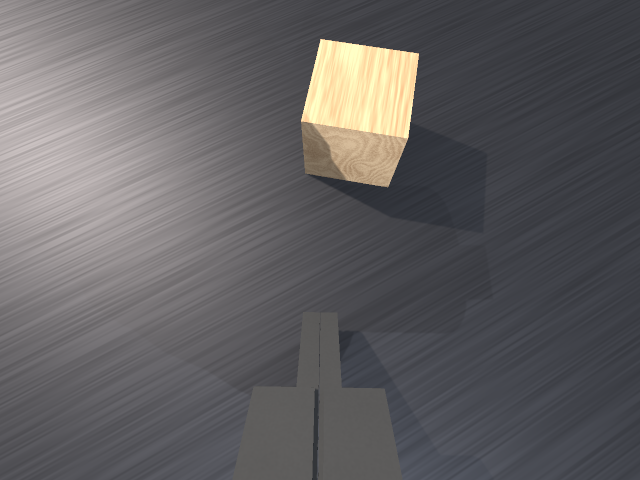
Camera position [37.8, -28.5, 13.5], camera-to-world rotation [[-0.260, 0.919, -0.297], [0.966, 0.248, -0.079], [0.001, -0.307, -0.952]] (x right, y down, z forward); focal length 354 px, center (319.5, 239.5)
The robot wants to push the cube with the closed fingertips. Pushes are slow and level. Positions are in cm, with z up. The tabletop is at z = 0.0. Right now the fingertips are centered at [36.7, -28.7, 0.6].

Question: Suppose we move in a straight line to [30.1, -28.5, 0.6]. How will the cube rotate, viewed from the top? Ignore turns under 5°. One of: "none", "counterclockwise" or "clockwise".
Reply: counterclockwise

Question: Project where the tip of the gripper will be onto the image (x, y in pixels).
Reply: [368, 163]

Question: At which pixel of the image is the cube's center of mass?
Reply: [356, 118]

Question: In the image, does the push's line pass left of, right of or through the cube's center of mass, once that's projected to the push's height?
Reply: Right of it

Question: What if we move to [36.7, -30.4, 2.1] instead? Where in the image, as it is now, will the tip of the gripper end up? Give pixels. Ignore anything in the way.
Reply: [269, 303]

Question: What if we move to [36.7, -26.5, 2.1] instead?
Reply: [391, 337]

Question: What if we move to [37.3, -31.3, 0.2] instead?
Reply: [249, 320]
